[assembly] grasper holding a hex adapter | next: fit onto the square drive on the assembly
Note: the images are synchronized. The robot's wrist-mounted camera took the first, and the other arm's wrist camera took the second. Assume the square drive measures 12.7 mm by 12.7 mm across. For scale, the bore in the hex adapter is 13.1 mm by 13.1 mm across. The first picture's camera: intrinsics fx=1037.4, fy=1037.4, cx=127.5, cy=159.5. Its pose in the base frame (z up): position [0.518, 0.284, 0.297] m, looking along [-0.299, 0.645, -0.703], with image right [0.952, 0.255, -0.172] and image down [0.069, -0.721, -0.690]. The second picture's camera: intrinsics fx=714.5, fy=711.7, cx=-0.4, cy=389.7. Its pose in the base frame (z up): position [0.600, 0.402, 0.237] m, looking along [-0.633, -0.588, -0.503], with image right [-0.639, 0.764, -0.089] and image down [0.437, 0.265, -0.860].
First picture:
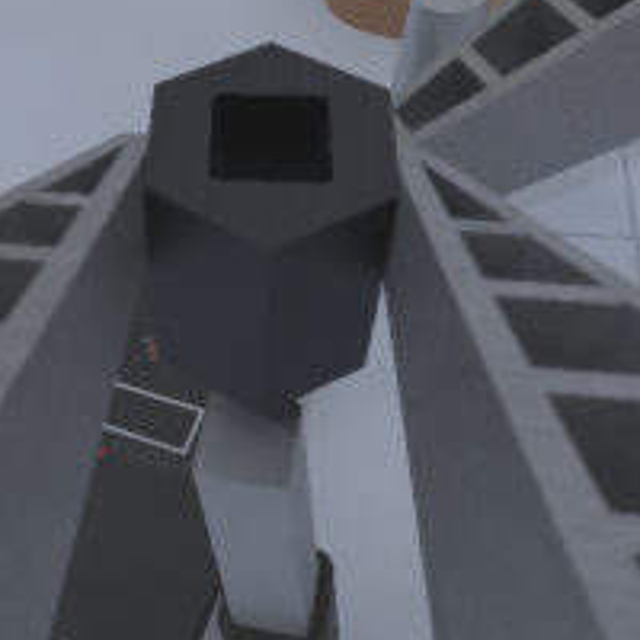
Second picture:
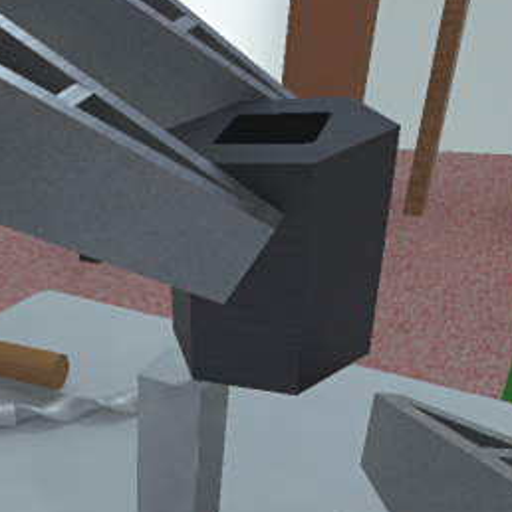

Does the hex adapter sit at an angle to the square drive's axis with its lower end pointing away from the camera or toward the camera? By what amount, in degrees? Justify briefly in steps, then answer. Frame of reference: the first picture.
If it were straight, the hex adapter would be seen about 36° from end-on
It's seen about 33° from end-on
Its rear end leans 36 - 33 = 3° toward the camera, so its lower end points away from the camera
Answer: Away, 3°

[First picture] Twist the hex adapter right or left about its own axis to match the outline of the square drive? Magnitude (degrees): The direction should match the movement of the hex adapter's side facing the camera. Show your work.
Across its lower end, its midline runs from (160, 308) to (361, 317)
Matched to the square drive, that would run from (163, 295) to (360, 331)
So it's rolled about 9° right
Answer: Left, 9°

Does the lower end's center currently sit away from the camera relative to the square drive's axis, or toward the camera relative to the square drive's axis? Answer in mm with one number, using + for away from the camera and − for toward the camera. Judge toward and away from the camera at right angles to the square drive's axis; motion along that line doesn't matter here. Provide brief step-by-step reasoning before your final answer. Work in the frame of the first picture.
The first picture: lower end at (259, 313), square drive at (247, 437)
The second picture: lower end at (264, 342), square drive at (184, 368)
Let g be the gap along the axis, d the offset away from the first picture's camera, and s the offset to the right in the first picture
s ≈ 4.2 mm
In the first picture it looks 15.7 mm out along the axis: 0.49 g + 0.87 d - 0.03 s = 15.7
In the second picture it looks 4.7 mm out along the axis: 0.88 g - 0.07 d - 0.48 s = 4.7
Solving: g = 8.7 mm, d = 13.3 mm
Answer: 13.3

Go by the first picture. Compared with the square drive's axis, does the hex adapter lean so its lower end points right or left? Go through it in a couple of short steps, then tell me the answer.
Lower end at (259, 313)
30 mm back along its center line: (268, 166)
If it were straight, that would be at (238, 159)
The difference has a component of 28.7 px right
At about 8.85 px/mm, that's 28.7 / 8.85 = 3.2 mm
Its rear end leans asin(3.2 / 30) = 6° that way, so its lower end points left
Answer: Left

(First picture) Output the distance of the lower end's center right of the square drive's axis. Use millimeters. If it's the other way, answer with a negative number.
4.2

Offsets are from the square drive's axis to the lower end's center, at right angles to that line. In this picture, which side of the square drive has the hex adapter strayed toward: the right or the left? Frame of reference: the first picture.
It has strayed toward the right.

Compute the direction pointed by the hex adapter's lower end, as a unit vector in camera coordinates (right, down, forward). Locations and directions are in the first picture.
[0.06, 0.66, 0.75]

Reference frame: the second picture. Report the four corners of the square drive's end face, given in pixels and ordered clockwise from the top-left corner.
(136, 373), (170, 346), (233, 362), (201, 392)

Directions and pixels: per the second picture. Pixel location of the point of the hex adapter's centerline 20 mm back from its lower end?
(268, 229)

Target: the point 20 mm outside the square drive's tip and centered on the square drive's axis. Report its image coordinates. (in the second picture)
(189, 264)

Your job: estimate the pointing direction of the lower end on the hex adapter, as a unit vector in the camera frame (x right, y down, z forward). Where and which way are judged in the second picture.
[0.18, 0.81, 0.56]

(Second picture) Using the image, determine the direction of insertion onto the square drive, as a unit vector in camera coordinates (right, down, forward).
[0.09, 0.86, 0.50]

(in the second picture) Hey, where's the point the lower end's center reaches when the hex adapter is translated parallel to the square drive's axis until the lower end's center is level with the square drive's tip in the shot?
(259, 388)

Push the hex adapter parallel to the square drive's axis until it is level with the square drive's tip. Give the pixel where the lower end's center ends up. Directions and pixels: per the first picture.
(265, 349)
